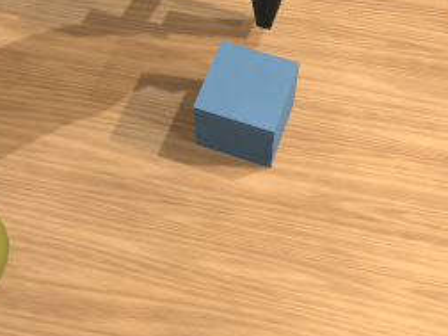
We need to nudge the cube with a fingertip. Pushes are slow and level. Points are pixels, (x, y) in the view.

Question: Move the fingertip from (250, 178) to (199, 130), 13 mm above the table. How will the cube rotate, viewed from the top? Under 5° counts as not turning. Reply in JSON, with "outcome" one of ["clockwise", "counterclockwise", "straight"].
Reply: {"outcome": "clockwise"}
